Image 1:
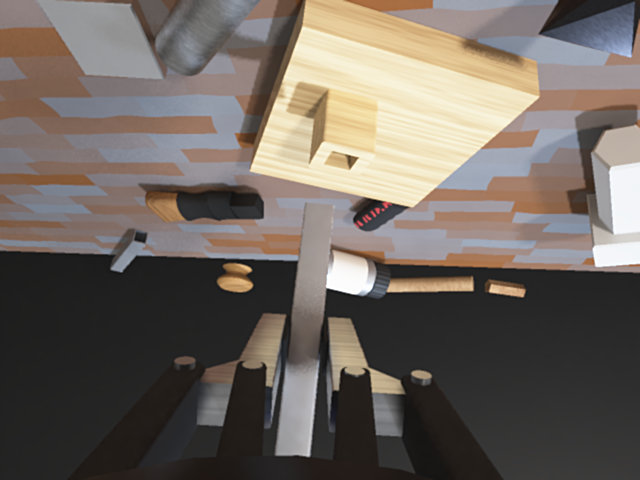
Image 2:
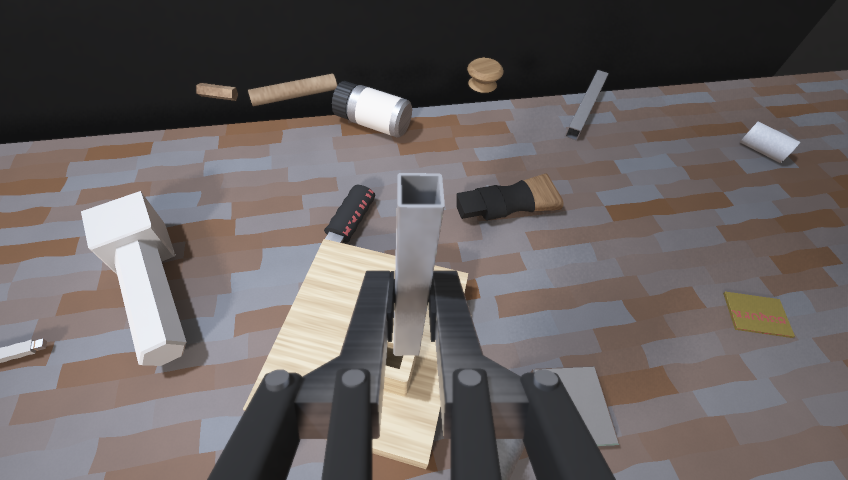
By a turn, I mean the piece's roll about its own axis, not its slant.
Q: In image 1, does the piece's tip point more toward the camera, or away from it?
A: away

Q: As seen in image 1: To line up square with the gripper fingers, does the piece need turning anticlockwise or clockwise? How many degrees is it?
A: clockwise, 1 deg
